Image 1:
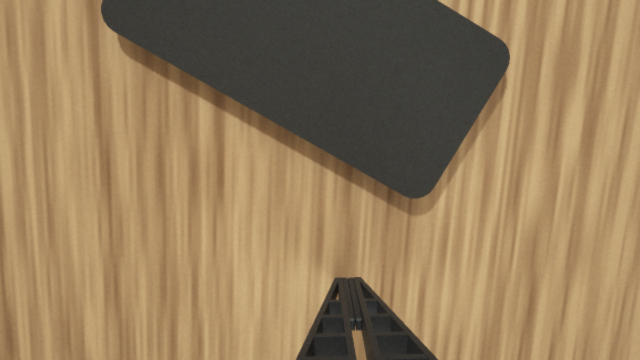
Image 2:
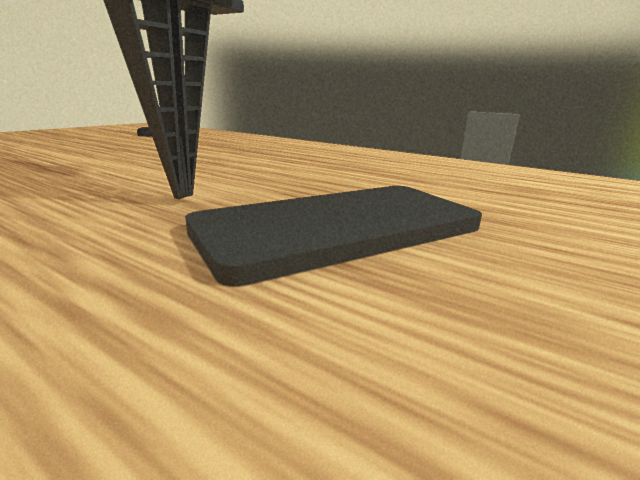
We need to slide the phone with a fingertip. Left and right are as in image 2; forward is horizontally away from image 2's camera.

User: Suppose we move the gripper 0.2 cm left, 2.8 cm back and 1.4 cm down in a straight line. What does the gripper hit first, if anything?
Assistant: The table
